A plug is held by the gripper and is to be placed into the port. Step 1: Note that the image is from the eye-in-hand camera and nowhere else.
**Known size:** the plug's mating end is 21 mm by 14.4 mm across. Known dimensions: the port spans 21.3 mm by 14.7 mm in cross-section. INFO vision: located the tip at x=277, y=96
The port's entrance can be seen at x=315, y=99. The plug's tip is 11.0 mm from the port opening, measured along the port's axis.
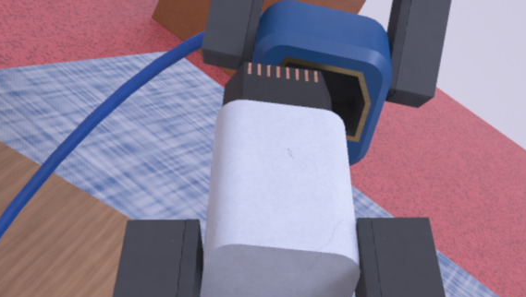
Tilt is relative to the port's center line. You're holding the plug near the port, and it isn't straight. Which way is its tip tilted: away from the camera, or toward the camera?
toward

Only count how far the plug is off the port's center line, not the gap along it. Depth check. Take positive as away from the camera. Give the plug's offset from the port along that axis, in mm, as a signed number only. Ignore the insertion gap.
-6.2

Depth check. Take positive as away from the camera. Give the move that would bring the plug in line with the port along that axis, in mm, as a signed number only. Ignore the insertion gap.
+6.2

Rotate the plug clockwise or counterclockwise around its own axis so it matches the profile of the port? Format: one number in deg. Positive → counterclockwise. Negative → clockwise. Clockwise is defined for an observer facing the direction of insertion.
-2.1

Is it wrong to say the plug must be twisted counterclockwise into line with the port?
Yes

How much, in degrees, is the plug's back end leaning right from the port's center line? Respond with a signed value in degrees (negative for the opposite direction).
4.4

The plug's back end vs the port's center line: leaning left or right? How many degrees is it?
4.4 degrees right

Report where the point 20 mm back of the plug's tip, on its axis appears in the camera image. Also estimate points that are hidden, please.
x=277, y=163

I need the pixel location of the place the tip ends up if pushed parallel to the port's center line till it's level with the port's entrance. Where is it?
x=280, y=69

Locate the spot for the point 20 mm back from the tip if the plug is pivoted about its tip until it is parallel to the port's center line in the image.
x=269, y=154

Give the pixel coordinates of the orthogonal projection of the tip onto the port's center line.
x=313, y=126

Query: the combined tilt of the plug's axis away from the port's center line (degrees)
7.0
